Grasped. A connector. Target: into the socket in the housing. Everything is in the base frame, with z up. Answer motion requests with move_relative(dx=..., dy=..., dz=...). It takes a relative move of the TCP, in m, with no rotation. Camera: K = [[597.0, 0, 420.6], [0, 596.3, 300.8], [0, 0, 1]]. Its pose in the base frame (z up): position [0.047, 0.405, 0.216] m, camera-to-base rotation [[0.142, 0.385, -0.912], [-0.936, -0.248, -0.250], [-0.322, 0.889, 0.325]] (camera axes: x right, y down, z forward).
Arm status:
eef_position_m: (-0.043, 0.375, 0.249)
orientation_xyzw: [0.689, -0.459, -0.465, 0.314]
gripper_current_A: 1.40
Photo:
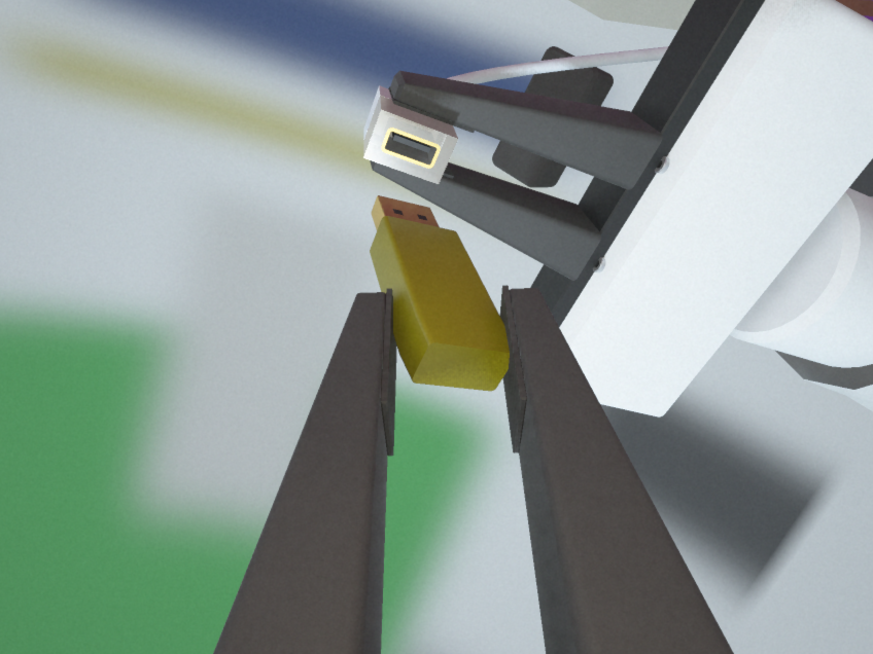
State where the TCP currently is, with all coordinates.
(-0.043, 0.375, 0.249)
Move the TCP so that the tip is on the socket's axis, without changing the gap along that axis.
move_relative(dx=0.001, dy=-0.003, dz=-0.004)
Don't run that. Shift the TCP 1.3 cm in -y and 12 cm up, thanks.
move_relative(dx=0.000, dy=-0.013, dz=0.120)
